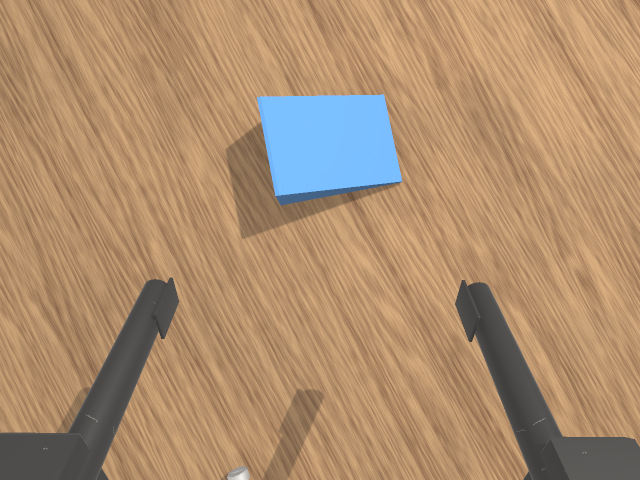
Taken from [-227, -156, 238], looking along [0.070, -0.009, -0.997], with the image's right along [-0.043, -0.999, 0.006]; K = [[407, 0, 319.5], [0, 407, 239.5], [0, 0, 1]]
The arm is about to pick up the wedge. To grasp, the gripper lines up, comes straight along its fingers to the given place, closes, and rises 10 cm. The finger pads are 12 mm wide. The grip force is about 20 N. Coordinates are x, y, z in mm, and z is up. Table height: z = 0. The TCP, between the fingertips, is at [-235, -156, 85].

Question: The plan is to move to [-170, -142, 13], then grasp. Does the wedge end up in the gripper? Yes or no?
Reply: No
